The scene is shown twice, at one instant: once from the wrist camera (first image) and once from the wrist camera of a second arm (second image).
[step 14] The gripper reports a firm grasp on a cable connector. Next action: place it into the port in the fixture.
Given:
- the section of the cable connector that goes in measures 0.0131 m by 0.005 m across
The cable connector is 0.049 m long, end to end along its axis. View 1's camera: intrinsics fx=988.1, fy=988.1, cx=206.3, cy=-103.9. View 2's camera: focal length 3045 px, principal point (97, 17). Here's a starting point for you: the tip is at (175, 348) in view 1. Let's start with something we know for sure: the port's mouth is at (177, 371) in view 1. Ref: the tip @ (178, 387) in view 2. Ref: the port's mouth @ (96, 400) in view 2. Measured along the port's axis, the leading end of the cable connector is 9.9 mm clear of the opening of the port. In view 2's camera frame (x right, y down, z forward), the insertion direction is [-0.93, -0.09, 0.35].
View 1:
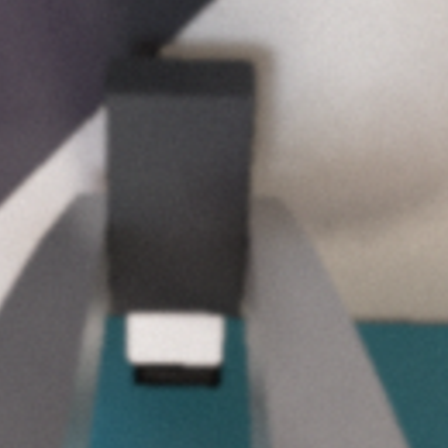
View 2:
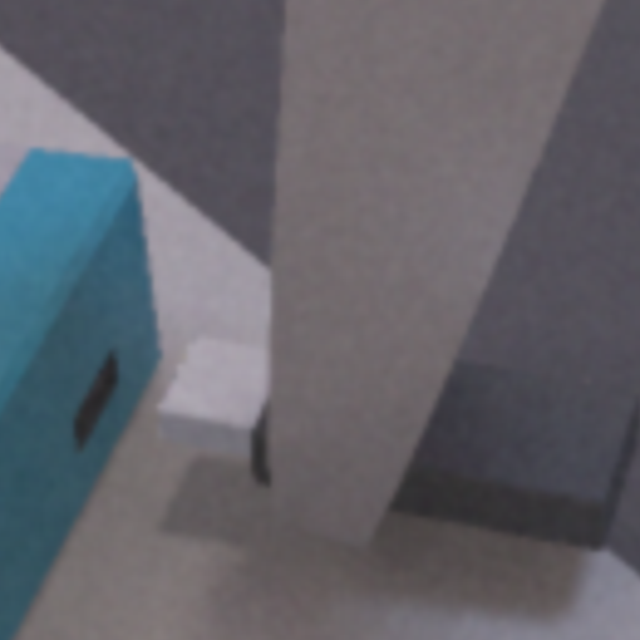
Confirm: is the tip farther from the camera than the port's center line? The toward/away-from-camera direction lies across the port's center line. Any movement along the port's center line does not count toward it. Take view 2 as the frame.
no
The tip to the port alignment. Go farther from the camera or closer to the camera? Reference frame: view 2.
farther
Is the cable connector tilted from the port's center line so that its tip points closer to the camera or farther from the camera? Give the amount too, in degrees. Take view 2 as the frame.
closer, 2 degrees
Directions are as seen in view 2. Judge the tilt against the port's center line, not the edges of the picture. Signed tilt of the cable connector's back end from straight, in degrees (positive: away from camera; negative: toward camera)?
+2°
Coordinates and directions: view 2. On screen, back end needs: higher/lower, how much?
Higher, 2°
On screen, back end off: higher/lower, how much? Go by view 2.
Lower, 2°
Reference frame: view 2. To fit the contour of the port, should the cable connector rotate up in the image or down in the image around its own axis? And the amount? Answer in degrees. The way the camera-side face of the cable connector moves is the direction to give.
0 degrees
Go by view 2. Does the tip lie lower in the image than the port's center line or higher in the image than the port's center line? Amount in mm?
higher, 2.6 mm
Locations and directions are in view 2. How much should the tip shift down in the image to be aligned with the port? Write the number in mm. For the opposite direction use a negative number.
2.6
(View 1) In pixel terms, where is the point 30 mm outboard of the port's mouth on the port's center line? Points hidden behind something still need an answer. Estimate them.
(180, 235)
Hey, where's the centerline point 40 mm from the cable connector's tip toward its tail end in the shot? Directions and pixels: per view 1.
(179, 133)
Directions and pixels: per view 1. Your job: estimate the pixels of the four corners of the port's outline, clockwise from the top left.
(134, 353), (221, 356), (221, 388), (131, 386)
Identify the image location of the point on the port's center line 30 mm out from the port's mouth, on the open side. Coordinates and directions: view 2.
(355, 438)
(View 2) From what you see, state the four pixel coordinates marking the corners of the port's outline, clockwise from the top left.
(114, 343), (119, 381), (78, 458), (72, 419)
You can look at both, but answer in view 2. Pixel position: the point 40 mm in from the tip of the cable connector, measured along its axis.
(536, 455)
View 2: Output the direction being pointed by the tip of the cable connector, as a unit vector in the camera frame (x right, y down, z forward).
[-0.94, -0.14, 0.32]
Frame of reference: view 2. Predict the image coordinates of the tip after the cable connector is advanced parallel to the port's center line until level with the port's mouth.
(94, 375)
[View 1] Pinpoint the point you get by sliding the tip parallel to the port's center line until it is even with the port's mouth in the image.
(174, 390)
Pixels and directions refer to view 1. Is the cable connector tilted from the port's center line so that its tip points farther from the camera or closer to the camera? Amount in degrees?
closer, 3 degrees
